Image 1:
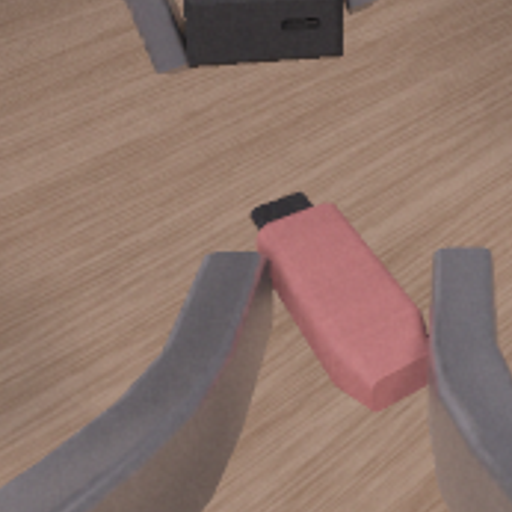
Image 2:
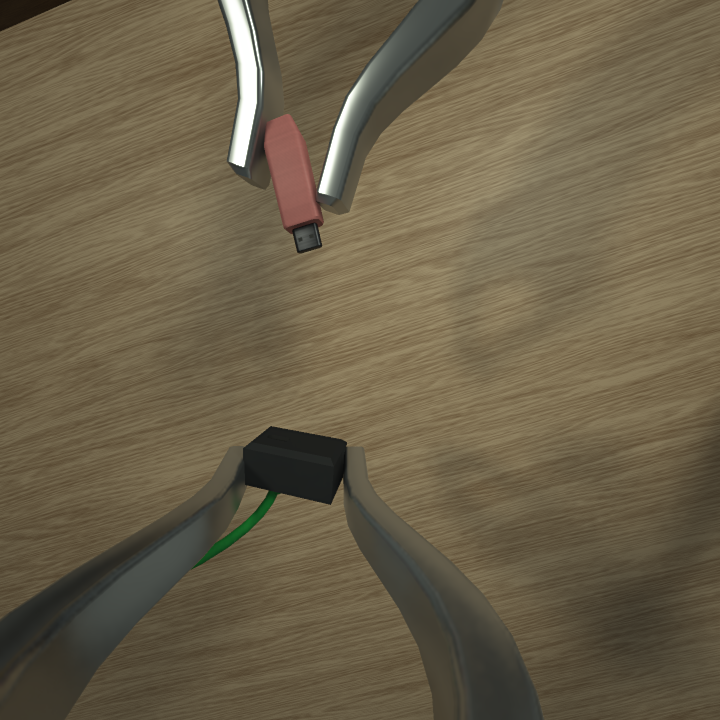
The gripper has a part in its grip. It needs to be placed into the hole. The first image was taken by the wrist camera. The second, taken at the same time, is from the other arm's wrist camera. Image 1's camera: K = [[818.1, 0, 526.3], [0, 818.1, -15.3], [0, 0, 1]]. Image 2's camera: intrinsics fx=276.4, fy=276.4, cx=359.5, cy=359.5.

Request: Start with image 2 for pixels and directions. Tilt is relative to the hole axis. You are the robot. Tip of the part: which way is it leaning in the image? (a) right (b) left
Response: a

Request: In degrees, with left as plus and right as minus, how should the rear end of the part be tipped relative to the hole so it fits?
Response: -16°

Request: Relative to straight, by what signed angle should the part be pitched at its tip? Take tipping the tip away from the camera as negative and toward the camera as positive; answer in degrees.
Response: -10°

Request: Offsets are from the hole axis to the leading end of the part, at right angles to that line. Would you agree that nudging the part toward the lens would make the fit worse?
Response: Yes

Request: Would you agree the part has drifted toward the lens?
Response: Yes

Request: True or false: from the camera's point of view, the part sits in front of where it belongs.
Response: True

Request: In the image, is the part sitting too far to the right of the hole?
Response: Yes

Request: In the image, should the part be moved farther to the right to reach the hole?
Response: No

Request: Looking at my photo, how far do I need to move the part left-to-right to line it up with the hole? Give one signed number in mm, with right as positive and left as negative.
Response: -8 mm
